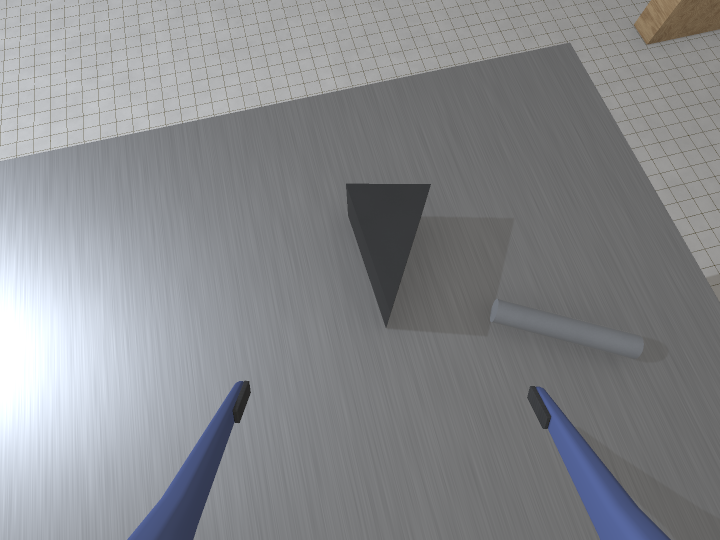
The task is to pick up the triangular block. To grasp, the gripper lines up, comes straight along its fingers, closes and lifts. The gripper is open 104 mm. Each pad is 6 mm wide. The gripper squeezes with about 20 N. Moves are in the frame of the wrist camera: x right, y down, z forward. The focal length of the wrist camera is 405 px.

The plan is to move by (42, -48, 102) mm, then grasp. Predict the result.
It's held firmly, and lifts cleanly.

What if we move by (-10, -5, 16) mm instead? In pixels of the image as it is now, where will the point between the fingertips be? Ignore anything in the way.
(362, 364)

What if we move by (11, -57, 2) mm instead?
(416, 237)
